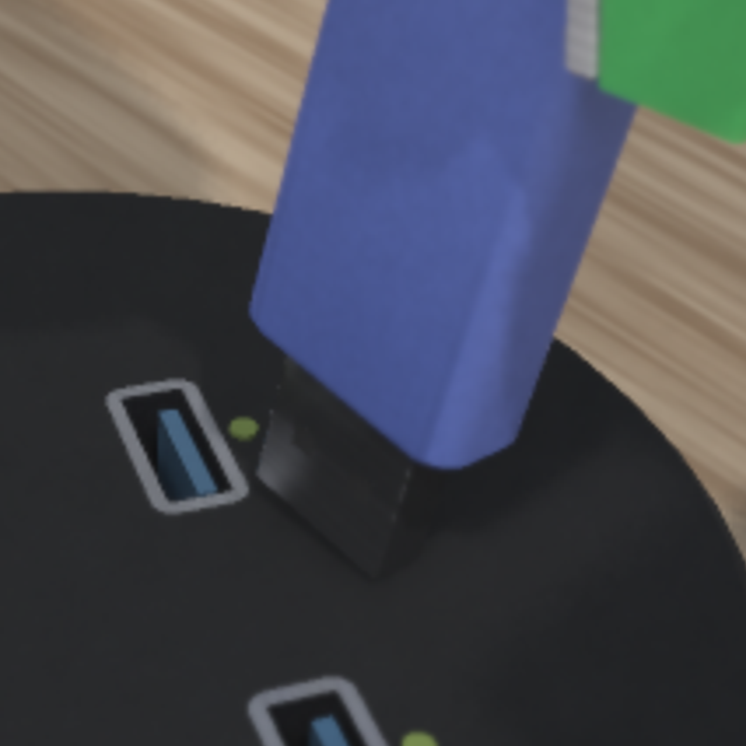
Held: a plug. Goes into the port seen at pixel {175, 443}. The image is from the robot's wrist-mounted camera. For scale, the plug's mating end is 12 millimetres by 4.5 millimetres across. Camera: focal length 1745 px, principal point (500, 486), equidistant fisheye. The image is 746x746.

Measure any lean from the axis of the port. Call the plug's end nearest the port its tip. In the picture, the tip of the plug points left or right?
left

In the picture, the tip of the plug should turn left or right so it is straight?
right

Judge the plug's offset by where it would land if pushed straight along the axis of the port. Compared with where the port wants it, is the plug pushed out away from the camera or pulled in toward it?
Pulled in

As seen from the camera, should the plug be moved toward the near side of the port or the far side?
far

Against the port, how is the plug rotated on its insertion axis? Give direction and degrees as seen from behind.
Anticlockwise 22°

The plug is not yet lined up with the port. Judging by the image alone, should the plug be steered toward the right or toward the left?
Toward the left

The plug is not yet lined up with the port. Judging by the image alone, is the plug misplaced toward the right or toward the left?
Toward the right

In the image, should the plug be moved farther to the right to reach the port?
No
